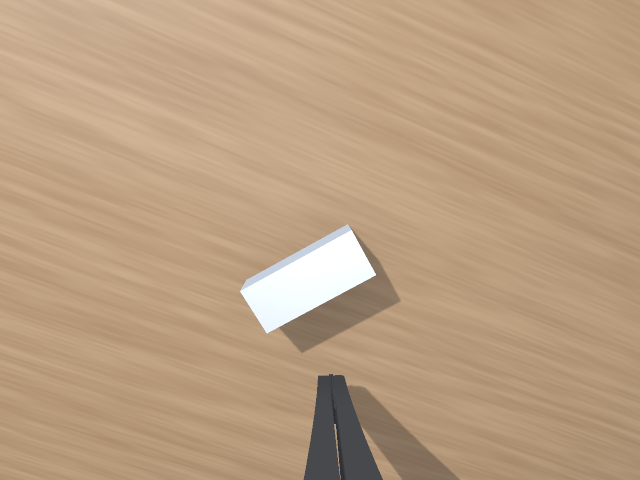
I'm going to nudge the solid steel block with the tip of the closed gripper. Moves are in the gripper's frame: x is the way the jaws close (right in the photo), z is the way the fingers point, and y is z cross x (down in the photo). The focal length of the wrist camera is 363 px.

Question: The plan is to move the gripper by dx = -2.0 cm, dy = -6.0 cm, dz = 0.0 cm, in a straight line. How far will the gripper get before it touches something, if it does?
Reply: About 3.3 cm

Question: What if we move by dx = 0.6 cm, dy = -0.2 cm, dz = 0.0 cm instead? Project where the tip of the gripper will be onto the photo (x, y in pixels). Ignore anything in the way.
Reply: (344, 376)
